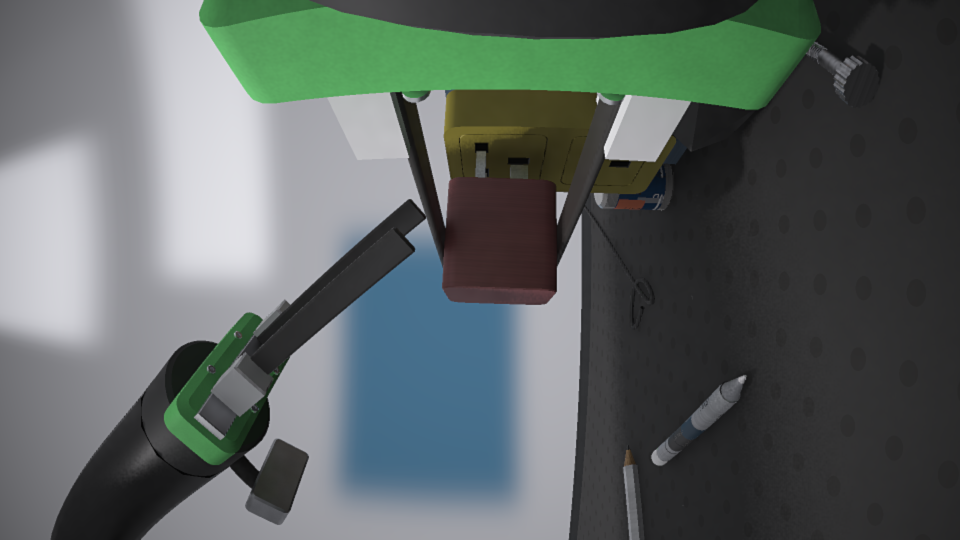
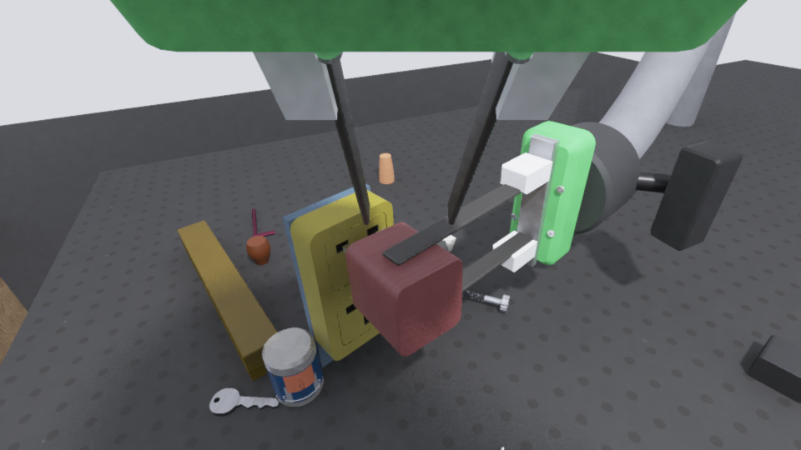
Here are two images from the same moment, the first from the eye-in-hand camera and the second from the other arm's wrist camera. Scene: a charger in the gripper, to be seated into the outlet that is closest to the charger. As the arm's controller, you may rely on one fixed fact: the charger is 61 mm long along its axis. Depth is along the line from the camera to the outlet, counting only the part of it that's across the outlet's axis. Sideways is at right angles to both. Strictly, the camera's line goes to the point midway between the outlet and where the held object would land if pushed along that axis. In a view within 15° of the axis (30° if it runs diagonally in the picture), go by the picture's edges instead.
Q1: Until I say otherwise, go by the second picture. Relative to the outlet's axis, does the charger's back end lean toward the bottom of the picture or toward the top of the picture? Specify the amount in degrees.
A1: 3 degrees down
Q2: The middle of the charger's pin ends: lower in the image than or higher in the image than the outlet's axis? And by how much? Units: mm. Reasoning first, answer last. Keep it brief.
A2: Tip at x=365, y=252, outlet at x=359, y=251
Gap along the axis ≈ 3.6 mm
Pushed straight in, it lands at x=362, y=250
Its miss has a component of 2.6 px toward the top of the picture
Scale that way ≈ 1.69 px/mm
Offset = 2.6 / 1.69 = 1.5 mm
Answer: 1.5 mm higher
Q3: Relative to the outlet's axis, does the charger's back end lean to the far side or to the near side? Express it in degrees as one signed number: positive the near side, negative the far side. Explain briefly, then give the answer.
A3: Tip at x=365, y=252
50 mm back along its center line: x=418, y=297
If it were straight, that would be at x=425, y=295
The difference has a component of 4.3 px to the near side
At about 1.03 px/mm, that's 4.3 / 1.03 = 4.2 mm
Its back end leans asin(4.2 / 50) = 5° that way, so its tip points to the far side
Answer: 5
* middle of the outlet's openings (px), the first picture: x=502, y=161
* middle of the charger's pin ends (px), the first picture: x=502, y=165
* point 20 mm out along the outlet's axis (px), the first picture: x=503, y=198
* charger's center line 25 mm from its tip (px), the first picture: x=501, y=216
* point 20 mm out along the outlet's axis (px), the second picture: x=380, y=267
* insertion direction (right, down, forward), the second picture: [-0.66, -0.39, 0.64]
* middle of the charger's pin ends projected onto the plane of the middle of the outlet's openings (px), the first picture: x=502, y=158
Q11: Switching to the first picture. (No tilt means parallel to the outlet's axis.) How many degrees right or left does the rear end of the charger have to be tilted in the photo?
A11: 2° right.
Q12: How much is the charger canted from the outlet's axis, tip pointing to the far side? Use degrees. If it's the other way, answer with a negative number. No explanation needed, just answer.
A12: -5
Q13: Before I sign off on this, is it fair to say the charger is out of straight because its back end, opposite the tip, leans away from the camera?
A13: Yes
